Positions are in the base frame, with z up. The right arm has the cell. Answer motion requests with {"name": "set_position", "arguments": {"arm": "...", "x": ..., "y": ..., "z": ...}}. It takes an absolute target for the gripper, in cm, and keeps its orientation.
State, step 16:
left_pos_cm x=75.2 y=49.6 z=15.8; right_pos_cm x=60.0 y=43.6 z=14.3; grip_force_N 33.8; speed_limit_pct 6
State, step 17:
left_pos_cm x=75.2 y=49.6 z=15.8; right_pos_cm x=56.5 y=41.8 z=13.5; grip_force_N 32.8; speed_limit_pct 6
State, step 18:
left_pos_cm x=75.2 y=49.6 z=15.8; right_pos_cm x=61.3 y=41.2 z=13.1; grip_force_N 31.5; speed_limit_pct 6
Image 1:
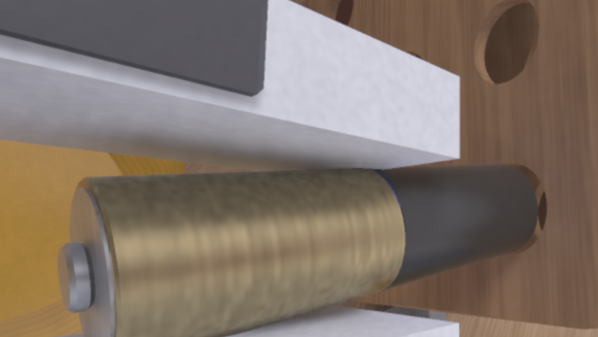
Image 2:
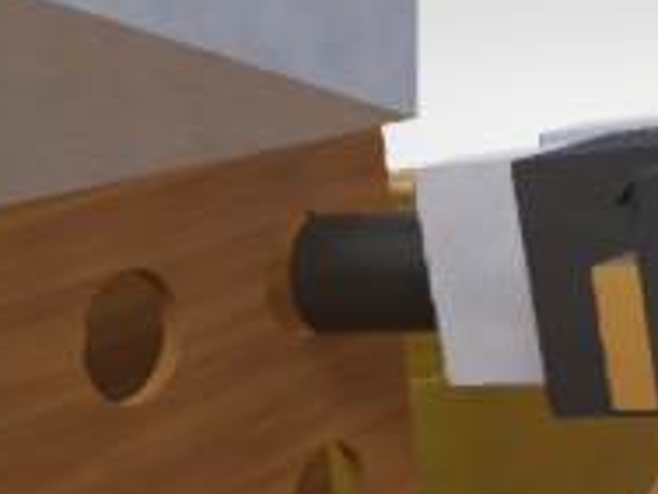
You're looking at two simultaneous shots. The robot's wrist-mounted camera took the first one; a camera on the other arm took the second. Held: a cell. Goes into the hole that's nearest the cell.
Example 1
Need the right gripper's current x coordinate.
61.3
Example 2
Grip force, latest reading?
31.5 N
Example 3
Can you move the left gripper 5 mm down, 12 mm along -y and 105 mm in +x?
{"name": "set_position", "arguments": {"arm": "left", "x": 85.7, "y": 48.4, "z": 15.3}}
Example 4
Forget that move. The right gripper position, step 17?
x=56.5 y=41.8 z=13.5
